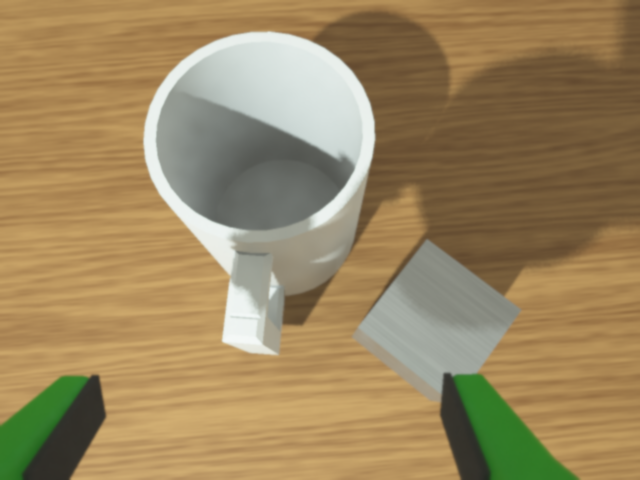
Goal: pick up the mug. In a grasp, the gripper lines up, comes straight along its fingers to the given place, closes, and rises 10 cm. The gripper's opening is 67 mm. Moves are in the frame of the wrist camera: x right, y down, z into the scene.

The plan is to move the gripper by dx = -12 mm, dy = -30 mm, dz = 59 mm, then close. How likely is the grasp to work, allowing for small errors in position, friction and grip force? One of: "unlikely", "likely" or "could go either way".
likely
